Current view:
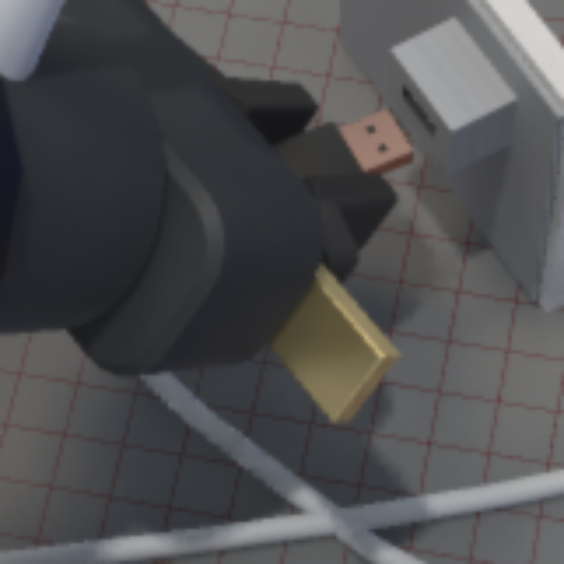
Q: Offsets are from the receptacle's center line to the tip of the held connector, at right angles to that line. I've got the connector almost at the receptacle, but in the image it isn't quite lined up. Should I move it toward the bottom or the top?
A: top

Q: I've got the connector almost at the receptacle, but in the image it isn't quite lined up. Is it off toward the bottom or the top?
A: bottom

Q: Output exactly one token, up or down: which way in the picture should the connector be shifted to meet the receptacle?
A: up

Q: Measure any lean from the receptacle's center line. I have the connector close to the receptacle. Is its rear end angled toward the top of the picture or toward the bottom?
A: Top

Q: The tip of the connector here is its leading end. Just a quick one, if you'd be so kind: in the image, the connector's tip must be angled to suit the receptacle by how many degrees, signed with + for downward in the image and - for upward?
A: -3.6°
